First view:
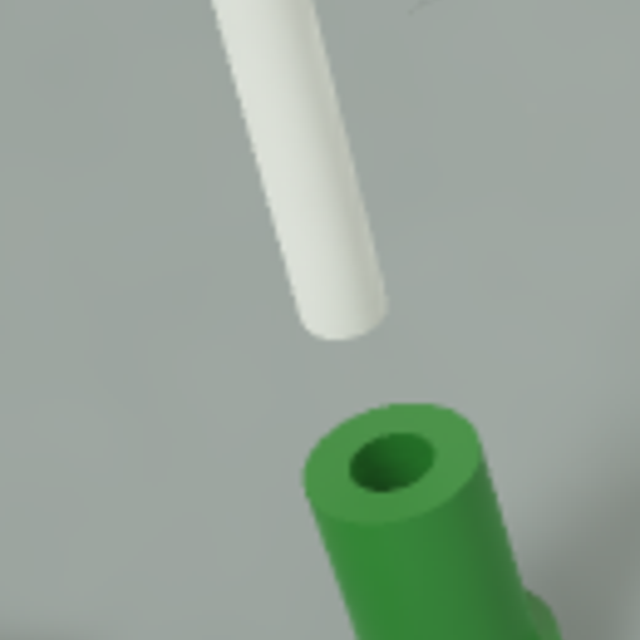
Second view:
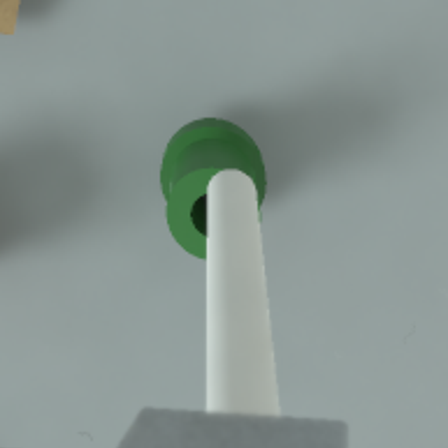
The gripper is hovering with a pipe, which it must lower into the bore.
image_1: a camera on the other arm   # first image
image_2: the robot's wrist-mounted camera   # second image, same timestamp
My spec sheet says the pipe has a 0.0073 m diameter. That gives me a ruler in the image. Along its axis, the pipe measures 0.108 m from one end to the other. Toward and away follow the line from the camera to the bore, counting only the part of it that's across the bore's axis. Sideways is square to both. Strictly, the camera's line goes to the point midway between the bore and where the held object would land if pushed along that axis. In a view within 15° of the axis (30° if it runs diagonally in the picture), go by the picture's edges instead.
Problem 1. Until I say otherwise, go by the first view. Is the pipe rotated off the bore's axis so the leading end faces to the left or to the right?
Left
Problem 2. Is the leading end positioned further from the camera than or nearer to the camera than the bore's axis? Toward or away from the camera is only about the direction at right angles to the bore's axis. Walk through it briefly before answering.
The first view: leading end at (343, 309), bore at (392, 462)
The second view: leading end at (231, 193), bore at (213, 215)
Let g be the gap along the axis, d the offset away from the first view's camera, and s the offset to the right in the first view
s ≈ 0.1 mm
In the first view it looks 13.6 mm out along the axis: 0.77 g + 0.64 d = 13.6
In the second view it looks -3.4 mm out along the axis: 0.26 g - 0.9 d + 0.35 s = -3.4
Solving: g = 11.7 mm, d = 7.2 mm
Answer: Further
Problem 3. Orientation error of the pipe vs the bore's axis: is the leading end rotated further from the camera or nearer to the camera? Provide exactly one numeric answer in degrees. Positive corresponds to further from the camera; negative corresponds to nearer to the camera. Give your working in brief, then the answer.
If it were straight, the pipe would be seen about 53° from end-on
It's seen about 48° from end-on
Its tail end leans 53 - 48 = 5° nearer to the camera, so its leading end points further from the camera
Answer: +5
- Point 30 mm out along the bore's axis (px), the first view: (302, 185)
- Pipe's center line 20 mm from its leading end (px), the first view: (296, 130)
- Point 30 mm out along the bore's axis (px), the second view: (214, 273)
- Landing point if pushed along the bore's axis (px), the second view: (230, 175)
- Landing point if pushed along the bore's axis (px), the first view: (376, 411)
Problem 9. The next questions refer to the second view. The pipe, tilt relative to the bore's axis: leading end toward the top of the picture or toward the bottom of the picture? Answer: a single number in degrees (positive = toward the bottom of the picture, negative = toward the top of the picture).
-6
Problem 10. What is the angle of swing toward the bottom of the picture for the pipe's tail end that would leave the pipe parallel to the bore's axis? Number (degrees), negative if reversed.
-6
